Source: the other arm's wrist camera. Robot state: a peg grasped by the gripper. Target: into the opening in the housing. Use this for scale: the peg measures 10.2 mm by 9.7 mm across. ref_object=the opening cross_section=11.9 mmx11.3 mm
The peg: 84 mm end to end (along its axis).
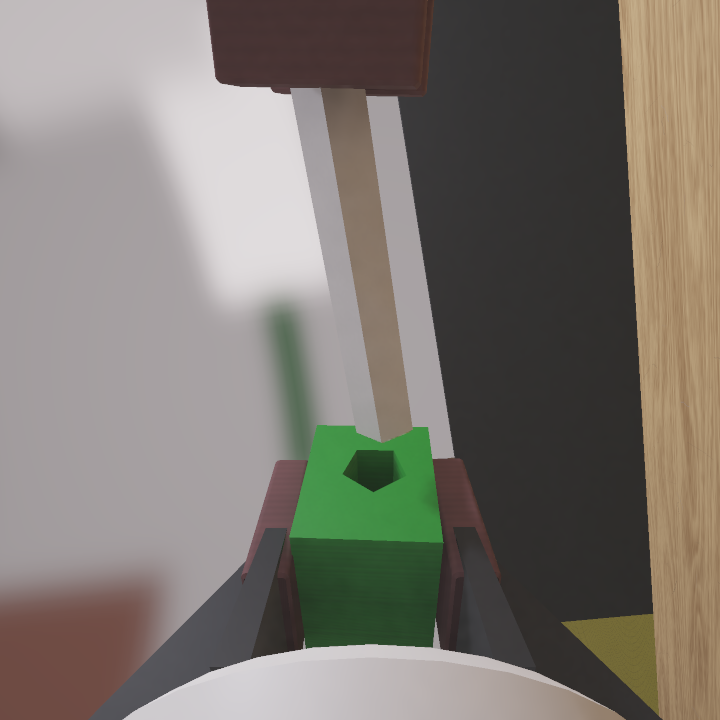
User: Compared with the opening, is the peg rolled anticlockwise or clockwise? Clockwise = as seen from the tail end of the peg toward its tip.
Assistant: clockwise
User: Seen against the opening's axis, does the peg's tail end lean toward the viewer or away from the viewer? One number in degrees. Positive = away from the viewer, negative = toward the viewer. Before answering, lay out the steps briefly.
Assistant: If it were straight, the peg would be seen about 53° from end-on
It's seen about 60° from end-on
Its tail end leans 60 - 53 = 7° away from the viewer, so its tip points toward the viewer
So: 7
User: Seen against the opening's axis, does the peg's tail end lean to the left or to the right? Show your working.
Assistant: Tip at [385, 429]
50 mm back along its center line: [335, 122]
If it were straight, that would be at [388, 111]
The difference has a component of 54.7 px to the left
At about 7.45 px/mm, that's 54.7 / 7.45 = 7.3 mm
Its tail end leans asin(7.3 / 50) = 8° that way, so its tip points to the right
So: left
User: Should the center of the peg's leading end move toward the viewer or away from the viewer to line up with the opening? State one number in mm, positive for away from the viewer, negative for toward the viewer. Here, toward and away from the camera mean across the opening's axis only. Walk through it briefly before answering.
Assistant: Tip at [385, 429], opening at [374, 467]
Gap along the axis ≈ 8.3 mm
Pushed straight in, it lands at [385, 464]
Its miss has a component of 3.6 px away from the viewer
Scale that way ≈ 3.64 px/mm
Offset = 3.6 / 3.64 = 1.0 mm
So: -1.0
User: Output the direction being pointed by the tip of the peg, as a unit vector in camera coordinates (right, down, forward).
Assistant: [0.16, 0.93, 0.34]
